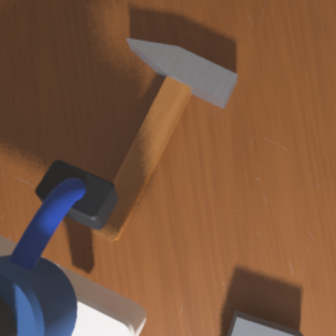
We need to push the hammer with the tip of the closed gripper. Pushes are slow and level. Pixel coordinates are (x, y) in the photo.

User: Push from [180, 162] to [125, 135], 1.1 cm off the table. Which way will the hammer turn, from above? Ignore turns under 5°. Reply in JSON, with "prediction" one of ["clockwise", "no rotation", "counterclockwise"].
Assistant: {"prediction": "clockwise"}
